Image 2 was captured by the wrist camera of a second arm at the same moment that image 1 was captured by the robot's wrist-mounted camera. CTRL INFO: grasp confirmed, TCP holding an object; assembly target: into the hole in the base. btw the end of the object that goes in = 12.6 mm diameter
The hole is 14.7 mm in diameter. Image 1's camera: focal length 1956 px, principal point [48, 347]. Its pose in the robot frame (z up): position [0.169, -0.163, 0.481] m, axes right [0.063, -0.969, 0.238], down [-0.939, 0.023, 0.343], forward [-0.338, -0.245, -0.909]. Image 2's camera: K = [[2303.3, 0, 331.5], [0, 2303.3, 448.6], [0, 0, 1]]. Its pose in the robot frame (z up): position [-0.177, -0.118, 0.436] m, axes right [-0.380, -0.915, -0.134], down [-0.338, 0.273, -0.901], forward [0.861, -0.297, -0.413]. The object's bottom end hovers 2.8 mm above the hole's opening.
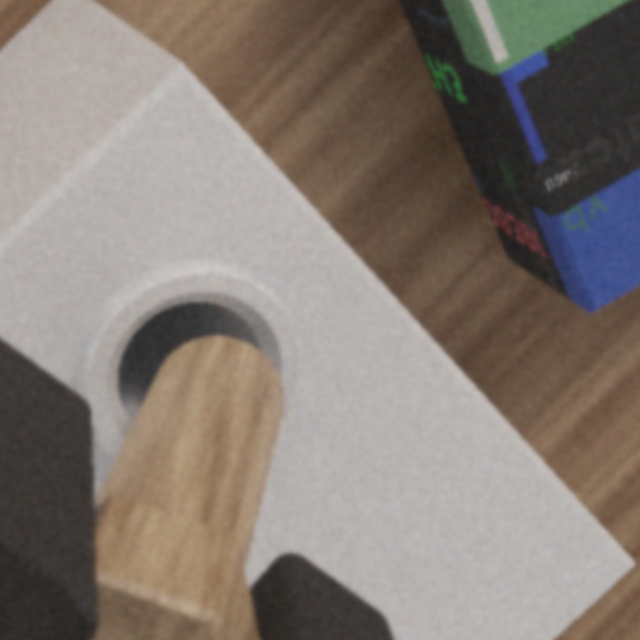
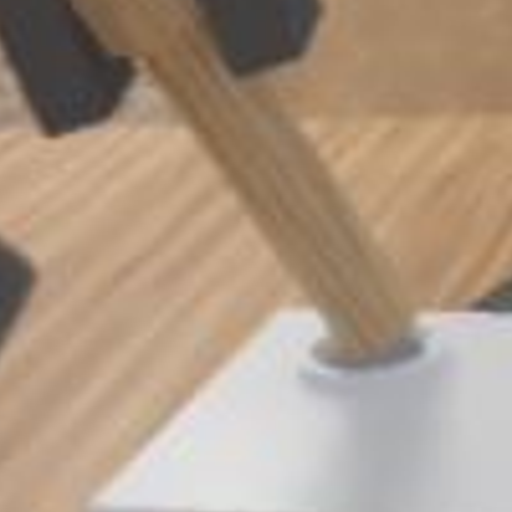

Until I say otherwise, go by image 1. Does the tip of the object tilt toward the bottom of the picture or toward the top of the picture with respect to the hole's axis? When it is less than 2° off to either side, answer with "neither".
Down

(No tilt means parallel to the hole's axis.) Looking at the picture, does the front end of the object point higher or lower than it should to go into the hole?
lower

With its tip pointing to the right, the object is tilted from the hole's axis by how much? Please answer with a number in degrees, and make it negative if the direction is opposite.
+24

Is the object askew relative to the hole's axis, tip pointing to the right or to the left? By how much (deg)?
24° right

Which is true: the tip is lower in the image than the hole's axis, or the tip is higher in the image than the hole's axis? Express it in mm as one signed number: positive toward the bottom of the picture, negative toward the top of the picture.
+1.2

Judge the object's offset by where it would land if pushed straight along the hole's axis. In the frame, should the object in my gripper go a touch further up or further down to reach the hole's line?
up

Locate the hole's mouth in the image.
[195, 378]

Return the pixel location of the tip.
[218, 399]

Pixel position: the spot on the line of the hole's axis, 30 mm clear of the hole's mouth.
[307, 509]

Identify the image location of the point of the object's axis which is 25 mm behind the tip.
[187, 484]

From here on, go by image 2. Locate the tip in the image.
[382, 326]

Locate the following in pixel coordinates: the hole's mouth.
[371, 345]

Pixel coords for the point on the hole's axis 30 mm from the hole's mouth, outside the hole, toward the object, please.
[343, 140]

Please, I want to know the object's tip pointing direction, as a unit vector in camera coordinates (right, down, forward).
[0.53, 0.73, 0.44]

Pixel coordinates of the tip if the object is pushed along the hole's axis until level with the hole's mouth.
[384, 345]

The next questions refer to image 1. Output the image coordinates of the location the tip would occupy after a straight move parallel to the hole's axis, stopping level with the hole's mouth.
[209, 389]

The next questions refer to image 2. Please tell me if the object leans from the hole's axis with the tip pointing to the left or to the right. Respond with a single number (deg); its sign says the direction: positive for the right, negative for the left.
+25

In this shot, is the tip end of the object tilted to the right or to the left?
It's tilted to the right.

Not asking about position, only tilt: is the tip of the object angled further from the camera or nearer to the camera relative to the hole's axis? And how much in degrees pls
5° further
